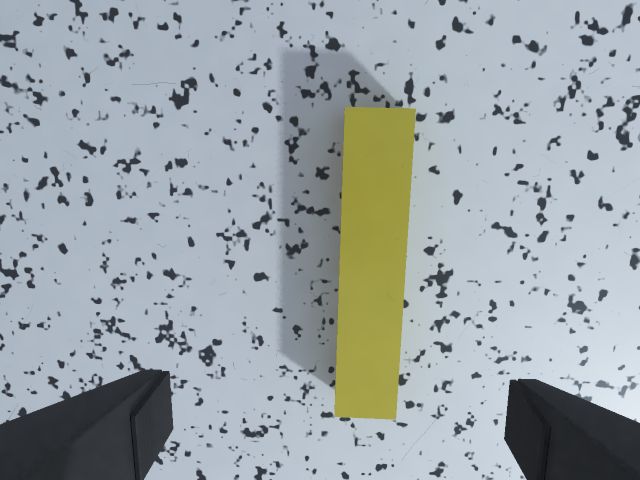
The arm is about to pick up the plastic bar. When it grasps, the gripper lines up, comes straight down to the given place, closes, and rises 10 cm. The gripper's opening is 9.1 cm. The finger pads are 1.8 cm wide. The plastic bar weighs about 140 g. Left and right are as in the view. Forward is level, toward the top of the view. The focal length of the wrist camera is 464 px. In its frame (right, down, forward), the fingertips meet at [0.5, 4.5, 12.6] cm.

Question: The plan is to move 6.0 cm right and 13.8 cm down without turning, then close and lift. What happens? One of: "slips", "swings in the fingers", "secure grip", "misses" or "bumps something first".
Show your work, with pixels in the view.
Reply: Open fingertips: [365, 269] and [529, 271]
Their height above the table: 0.4 cm
Way in: a finger hits the plastic bar at [364, 297].
Answer: bumps something first

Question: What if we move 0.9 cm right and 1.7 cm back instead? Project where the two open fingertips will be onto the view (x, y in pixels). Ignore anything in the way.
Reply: [207, 456] and [534, 467]

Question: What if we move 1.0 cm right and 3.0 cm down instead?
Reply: [231, 352] and [504, 359]
